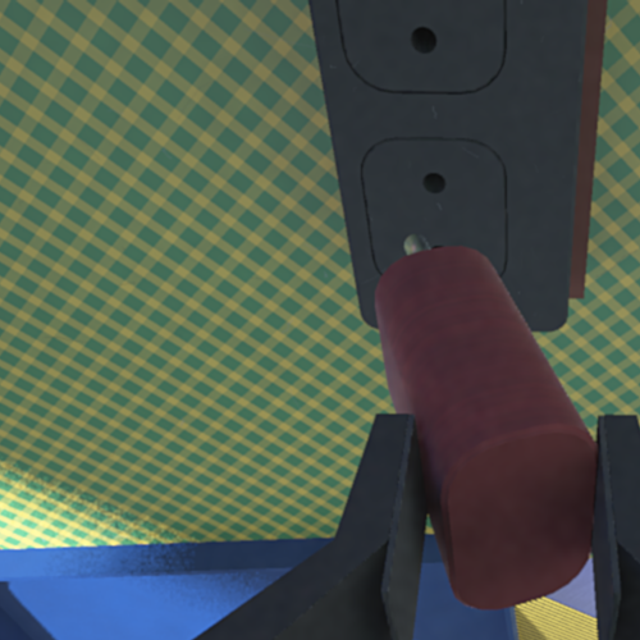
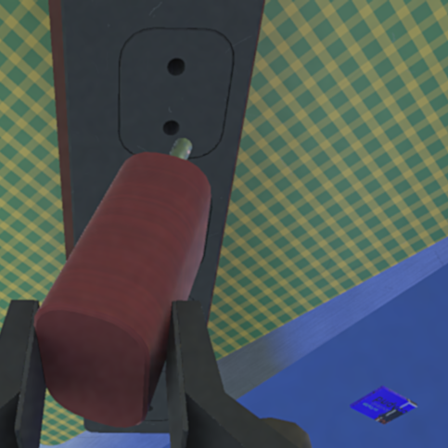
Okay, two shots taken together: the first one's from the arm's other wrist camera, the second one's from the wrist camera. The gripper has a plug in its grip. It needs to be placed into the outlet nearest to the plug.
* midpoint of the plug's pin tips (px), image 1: (419, 285)
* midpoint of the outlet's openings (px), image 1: (437, 220)
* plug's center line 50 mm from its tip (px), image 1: (493, 457)
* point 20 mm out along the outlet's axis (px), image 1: (428, 270)
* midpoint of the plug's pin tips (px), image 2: (181, 176)
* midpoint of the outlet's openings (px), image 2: (173, 98)
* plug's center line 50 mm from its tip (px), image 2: (117, 317)
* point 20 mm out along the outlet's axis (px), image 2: (178, 132)
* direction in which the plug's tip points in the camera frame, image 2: [0.33, -0.69, 0.65]
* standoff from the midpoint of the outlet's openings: 33.0 mm
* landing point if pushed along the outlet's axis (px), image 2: (172, 115)
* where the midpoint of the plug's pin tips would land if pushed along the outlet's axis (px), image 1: (434, 199)
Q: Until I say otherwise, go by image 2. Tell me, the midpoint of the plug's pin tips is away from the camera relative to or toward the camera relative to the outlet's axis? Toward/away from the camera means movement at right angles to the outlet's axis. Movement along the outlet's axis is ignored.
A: away
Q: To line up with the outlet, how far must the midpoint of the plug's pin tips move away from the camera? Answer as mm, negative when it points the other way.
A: -5.3
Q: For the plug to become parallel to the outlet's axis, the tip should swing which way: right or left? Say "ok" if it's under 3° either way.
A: left
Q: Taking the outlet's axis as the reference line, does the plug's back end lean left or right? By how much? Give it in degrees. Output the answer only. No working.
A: left, 19°
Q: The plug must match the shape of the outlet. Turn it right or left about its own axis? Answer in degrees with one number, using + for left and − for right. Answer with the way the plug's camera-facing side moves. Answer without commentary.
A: -1
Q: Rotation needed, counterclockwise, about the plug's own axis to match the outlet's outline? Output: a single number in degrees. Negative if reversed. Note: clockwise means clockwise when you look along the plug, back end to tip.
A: -1
